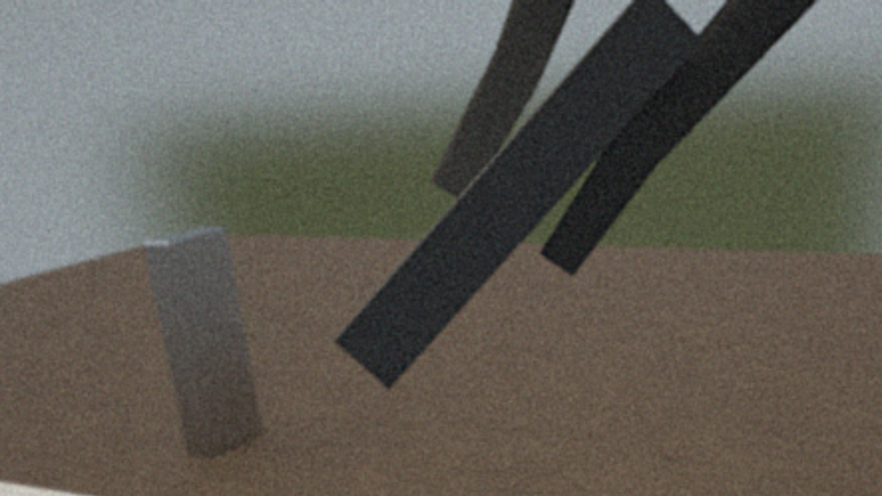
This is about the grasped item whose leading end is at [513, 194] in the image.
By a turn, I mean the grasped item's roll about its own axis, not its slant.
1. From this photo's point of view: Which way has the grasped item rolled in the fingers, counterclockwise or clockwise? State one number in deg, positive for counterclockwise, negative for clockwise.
-10

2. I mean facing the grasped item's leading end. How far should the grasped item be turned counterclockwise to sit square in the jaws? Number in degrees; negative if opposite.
10

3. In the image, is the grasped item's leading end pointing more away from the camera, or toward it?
Toward
